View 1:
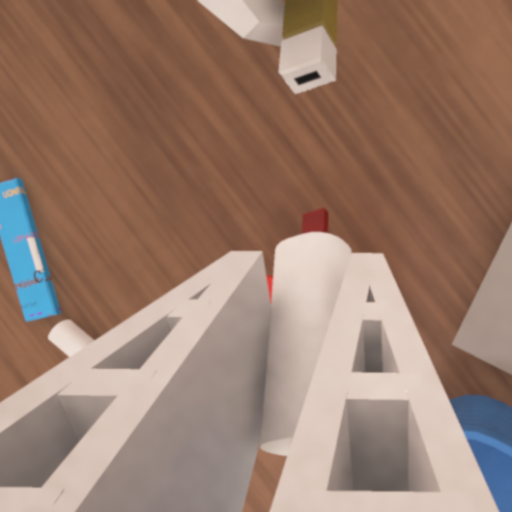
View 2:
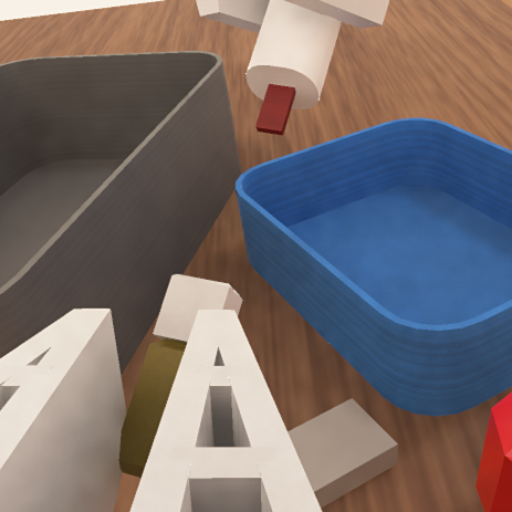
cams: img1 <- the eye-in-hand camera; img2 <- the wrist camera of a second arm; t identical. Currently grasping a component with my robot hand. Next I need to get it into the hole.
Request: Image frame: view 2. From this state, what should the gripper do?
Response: Turn the component 3.9 degrees clockwise, as seen from its tail end. Shift the component 1.6 mm left and 3.6 mm to the near side. Then push it straight in.
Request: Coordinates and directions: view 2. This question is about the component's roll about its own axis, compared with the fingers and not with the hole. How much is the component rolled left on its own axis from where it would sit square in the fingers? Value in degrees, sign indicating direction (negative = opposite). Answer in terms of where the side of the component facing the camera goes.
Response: -24.5
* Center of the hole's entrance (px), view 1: [307, 78]
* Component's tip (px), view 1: [315, 212]
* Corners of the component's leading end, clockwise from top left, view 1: [302, 214], [324, 207], [328, 211], [306, 218]
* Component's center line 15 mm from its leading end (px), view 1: [311, 303]
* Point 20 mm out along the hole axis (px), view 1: [302, 175]
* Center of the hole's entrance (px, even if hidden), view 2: [208, 284]
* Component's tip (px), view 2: [269, 131]
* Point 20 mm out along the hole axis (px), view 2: [253, 141]
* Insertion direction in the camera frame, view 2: [-0.25, 0.94, -0.22]
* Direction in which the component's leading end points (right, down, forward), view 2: [-0.25, 0.94, -0.22]
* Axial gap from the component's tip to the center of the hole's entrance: 24.1 mm
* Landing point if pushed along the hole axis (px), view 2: [218, 295]
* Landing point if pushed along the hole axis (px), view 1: [320, 95]
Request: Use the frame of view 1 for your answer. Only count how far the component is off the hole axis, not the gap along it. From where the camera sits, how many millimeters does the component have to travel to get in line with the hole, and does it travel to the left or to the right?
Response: 2.2 mm, to the left
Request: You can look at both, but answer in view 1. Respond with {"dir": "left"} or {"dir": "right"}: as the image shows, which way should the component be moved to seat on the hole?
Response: {"dir": "left"}
